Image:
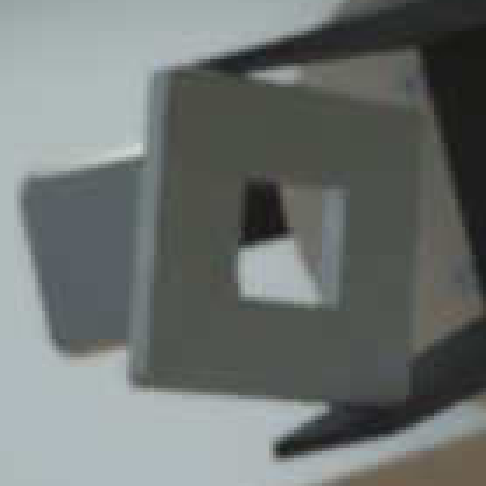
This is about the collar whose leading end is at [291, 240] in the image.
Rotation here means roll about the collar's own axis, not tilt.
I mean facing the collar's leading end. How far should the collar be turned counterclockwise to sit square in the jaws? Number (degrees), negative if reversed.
19
